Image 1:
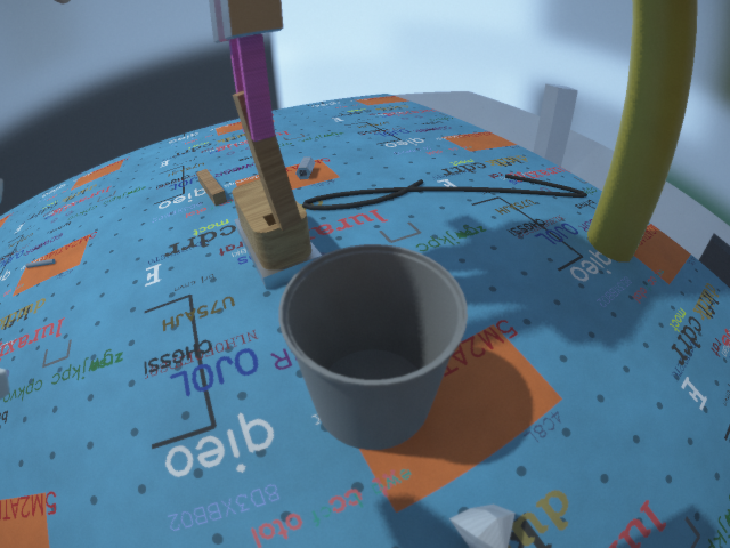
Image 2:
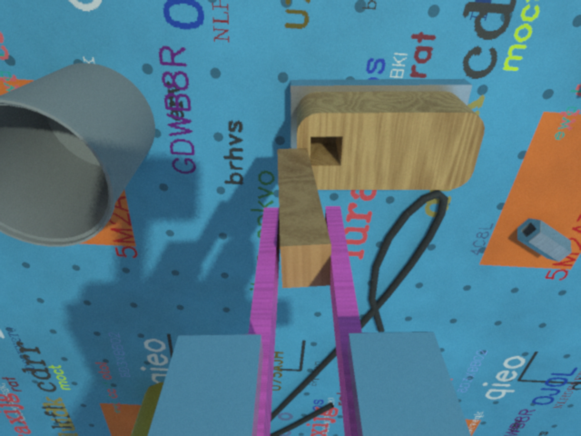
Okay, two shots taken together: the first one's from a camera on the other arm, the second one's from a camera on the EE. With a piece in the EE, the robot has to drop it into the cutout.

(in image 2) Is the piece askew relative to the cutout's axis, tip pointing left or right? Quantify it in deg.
left, 3.4°
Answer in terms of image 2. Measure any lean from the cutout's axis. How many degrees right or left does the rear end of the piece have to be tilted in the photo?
3.4° left.
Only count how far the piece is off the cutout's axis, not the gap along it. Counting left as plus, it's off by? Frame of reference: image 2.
13.5 mm
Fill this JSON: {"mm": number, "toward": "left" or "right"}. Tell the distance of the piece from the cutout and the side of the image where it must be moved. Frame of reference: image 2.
{"mm": 13.5, "toward": "right"}
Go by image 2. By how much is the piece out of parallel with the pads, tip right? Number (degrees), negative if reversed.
-3.1
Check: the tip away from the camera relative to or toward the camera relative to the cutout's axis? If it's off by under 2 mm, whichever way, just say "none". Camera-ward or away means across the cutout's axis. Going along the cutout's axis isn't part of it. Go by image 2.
away
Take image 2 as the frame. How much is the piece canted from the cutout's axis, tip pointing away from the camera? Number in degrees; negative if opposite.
6.8
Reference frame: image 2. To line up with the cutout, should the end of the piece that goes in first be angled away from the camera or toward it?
toward
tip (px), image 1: (288, 222)
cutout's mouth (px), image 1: (276, 217)
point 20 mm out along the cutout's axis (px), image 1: (270, 187)
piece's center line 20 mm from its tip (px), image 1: (278, 190)
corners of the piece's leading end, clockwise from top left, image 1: (275, 222), (294, 213), (302, 221), (282, 231)
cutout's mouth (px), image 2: (325, 151)
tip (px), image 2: (292, 162)
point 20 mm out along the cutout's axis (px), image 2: (329, 175)
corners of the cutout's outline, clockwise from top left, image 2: (310, 137), (342, 137), (340, 165), (310, 165)
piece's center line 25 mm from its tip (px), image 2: (295, 186)
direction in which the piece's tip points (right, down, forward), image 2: [-0.04, -0.45, 0.89]
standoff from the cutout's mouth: 2.7 mm
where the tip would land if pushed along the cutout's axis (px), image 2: (292, 159)
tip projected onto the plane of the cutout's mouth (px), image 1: (289, 226)
